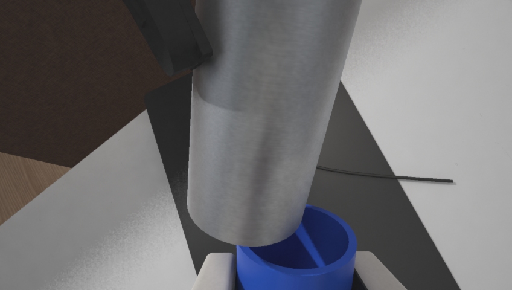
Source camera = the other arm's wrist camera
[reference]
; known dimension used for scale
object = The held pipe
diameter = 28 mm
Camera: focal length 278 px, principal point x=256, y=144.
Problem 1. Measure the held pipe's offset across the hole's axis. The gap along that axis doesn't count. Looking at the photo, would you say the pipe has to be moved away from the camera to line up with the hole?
Yes

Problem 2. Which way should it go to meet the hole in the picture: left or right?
Right

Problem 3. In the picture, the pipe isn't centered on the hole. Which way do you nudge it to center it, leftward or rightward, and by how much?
Rightward, 12.9 mm

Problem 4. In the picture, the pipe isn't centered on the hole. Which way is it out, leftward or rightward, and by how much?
Leftward, 12.9 mm

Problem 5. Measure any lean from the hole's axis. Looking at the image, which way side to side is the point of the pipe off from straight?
Left

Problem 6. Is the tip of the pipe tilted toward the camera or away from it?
away

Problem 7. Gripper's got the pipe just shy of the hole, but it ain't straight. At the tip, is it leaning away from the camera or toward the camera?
Away
